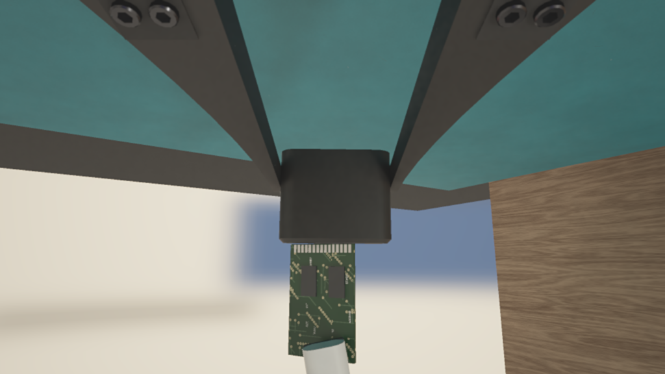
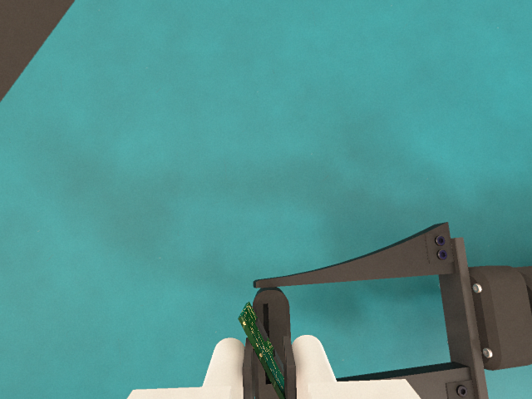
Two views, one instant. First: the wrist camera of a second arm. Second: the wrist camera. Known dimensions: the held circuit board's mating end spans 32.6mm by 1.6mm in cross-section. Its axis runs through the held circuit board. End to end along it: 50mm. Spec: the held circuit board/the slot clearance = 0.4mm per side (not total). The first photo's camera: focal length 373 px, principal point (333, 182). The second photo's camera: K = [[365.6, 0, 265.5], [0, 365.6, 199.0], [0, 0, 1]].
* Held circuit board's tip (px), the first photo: (321, 243)
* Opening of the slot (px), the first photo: (328, 243)
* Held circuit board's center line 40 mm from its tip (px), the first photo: (320, 335)
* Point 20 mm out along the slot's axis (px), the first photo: (327, 288)
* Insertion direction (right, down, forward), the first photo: [0.01, -0.98, 0.19]
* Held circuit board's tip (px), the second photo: (265, 335)
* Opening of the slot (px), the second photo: (266, 343)
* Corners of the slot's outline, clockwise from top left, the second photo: (262, 303), (268, 303), (271, 384), (265, 384)
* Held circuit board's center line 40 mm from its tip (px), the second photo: (265, 358)
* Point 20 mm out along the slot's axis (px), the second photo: (267, 353)
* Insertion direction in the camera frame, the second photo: [0.00, 0.18, 0.98]
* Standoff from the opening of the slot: 0 mm
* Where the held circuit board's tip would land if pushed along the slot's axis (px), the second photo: (265, 335)
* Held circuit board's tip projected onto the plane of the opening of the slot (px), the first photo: (321, 243)
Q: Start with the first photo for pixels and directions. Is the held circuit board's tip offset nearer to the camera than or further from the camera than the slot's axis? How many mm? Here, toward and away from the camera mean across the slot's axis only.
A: Further, 1 mm
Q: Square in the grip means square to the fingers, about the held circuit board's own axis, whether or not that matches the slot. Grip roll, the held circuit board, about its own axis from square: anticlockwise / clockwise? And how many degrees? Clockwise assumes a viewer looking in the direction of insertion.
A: Anticlockwise, 27 degrees
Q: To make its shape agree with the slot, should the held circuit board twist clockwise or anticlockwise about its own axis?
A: Clockwise
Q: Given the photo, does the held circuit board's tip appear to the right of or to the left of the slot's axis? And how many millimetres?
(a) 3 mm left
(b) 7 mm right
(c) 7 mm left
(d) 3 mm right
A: a
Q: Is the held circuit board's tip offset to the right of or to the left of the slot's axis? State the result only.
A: Left
